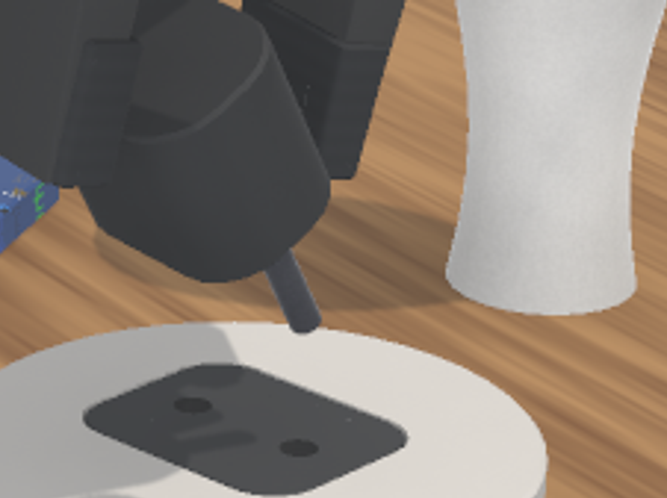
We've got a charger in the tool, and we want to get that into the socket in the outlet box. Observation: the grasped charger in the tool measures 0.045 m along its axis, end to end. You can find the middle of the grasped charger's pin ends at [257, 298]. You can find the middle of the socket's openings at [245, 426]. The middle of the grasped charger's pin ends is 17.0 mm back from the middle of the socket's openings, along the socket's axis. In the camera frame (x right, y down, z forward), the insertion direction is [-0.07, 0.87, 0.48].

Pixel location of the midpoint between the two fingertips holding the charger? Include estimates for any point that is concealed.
[162, 153]
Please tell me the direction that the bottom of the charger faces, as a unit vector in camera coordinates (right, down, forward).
[0.25, 0.58, 0.78]
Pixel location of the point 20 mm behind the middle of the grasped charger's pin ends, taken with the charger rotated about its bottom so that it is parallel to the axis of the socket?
[261, 154]
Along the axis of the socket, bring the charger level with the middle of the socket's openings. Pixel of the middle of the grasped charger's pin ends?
[254, 415]
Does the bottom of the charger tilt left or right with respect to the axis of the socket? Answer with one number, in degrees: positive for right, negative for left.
+19
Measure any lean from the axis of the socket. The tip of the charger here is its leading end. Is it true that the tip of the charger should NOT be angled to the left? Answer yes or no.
no
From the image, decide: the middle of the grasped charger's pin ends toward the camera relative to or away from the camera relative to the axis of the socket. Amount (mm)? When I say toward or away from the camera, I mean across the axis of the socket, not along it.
4 mm away
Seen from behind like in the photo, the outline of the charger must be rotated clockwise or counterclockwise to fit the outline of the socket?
counterclockwise
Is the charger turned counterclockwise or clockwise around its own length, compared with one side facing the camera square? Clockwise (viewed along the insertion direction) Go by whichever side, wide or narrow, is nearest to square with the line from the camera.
Counterclockwise
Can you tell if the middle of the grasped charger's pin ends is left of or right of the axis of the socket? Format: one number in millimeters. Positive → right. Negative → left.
+1
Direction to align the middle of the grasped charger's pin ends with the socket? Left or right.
Left
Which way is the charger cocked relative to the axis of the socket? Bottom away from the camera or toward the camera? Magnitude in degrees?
24 degrees away
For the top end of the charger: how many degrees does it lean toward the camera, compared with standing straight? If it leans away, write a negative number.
+24°
